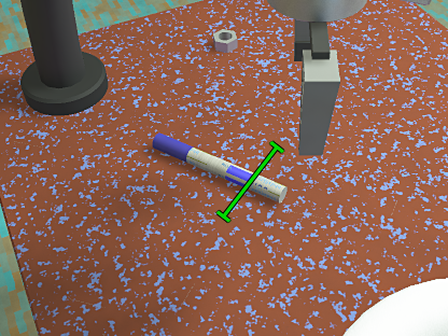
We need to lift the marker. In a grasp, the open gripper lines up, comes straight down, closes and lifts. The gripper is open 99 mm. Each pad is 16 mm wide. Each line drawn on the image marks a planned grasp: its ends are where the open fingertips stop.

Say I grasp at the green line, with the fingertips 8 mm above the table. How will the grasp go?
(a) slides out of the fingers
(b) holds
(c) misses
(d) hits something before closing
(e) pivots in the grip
b
